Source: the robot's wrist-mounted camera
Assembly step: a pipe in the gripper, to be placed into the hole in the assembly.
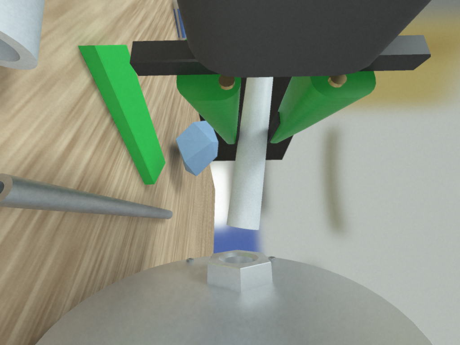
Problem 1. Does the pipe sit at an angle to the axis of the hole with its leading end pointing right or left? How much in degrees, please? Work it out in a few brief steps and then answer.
Leading end at (242, 226)
50 mm back along its center line: (251, 151)
If it were straight, that would be at (239, 150)
The difference has a component of 11.5 px right
At about 1.46 px/mm, that's 11.5 / 1.46 = 7.9 mm
Its back end leans asin(7.9 / 50) = 9° that way, so its leading end points left
=> 9° left

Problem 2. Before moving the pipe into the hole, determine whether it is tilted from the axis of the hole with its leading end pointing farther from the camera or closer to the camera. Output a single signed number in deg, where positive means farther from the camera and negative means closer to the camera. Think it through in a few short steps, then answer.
If it were straight, the pipe would be seen about 85° from end-on
It's seen about 86° from end-on
Its back end leans 86 - 85 = 1° farther from the camera, so its leading end points closer to the camera
=> -1
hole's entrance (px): (238, 257)
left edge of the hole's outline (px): (222, 257)
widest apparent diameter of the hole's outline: 33 px
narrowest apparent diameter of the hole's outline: 9 px
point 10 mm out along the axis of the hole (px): (238, 239)
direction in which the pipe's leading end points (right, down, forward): [-0.14, 0.96, -0.23]
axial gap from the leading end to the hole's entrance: 18.0 mm
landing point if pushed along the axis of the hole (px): (243, 259)
